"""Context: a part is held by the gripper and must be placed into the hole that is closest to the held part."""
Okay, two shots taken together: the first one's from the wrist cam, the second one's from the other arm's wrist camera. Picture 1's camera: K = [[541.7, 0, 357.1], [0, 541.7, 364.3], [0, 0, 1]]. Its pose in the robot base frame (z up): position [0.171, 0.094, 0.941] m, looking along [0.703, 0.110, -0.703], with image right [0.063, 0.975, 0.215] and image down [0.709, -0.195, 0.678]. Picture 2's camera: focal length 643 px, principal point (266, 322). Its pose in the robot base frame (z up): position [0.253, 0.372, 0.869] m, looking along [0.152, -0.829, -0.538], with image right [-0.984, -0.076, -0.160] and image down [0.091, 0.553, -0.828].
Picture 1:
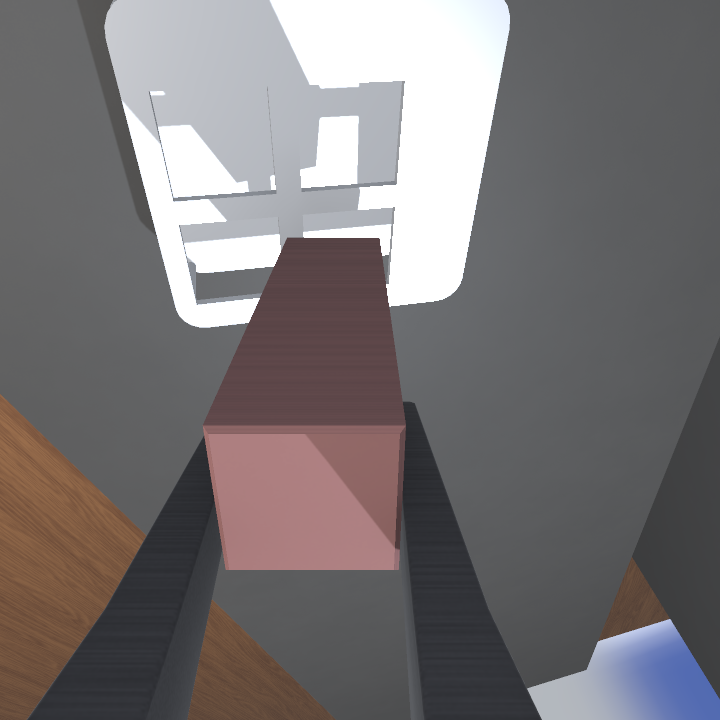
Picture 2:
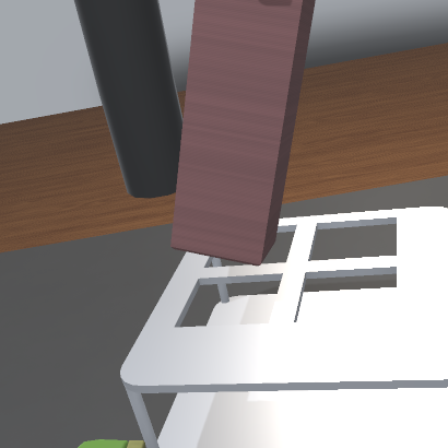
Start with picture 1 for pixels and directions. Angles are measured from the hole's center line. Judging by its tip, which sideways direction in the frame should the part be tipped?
Left

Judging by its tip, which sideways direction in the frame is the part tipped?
Right

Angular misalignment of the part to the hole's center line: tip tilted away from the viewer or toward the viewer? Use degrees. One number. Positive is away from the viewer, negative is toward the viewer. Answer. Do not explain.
+19

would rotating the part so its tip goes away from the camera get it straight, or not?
no
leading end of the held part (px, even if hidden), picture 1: (334, 280)
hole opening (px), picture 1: (348, 251)
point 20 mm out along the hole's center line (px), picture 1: (358, 275)
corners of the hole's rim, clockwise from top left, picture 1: (302, 214), (395, 207), (389, 283), (306, 292)
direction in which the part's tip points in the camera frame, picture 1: [0.00, -0.46, 0.89]
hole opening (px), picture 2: (230, 299)
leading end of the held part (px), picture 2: (225, 246)
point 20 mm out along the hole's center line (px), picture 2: (222, 260)
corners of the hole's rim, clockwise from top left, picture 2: (198, 278), (283, 273), (268, 323), (174, 327)
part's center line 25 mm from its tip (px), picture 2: (233, 191)
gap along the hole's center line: 21 mm
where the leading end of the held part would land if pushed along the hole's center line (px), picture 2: (234, 286)
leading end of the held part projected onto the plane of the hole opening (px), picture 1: (326, 255)

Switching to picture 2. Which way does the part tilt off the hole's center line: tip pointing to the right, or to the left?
left

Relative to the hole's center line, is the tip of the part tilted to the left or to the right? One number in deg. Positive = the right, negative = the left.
-19
